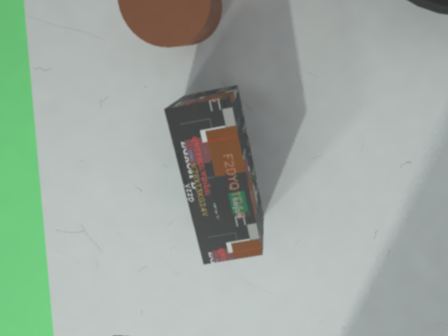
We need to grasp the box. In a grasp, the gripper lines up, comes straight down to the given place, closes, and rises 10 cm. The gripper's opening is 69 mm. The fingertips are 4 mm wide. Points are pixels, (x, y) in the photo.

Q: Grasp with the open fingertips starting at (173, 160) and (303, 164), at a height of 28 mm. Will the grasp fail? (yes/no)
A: no
